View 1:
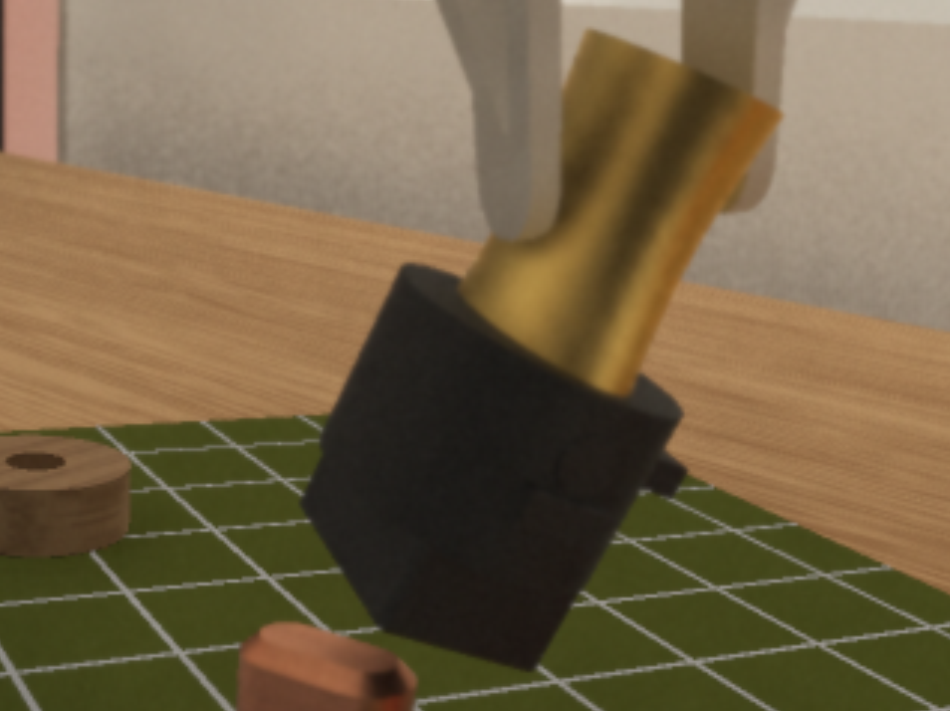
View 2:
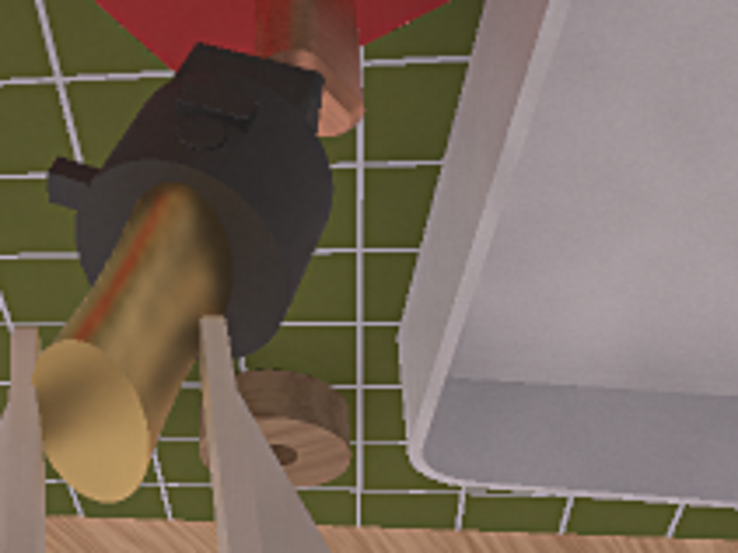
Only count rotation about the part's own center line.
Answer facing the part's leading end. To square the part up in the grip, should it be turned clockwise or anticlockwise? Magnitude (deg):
3° clockwise

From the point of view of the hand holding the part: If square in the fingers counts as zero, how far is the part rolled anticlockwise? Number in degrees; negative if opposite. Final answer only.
-3

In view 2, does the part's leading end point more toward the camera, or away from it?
Away
